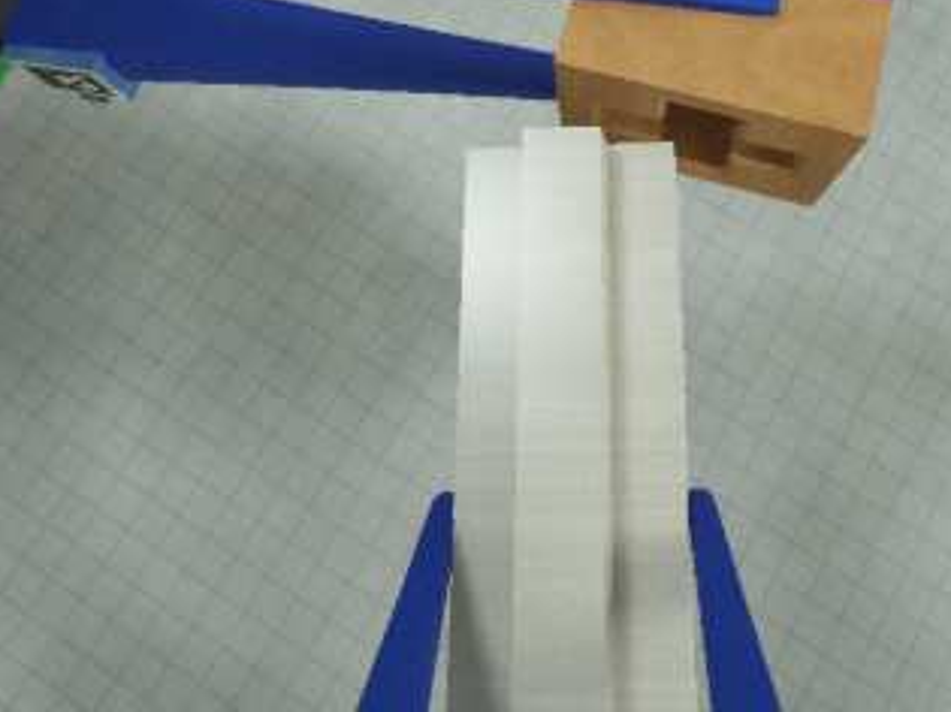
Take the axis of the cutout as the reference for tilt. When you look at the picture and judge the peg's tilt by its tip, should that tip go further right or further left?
The tip should go further right.

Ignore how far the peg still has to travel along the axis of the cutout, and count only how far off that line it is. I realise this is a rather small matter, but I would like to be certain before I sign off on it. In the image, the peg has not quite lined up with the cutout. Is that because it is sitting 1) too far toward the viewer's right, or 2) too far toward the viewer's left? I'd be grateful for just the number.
2

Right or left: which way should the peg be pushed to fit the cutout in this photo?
It should be pushed to the right.
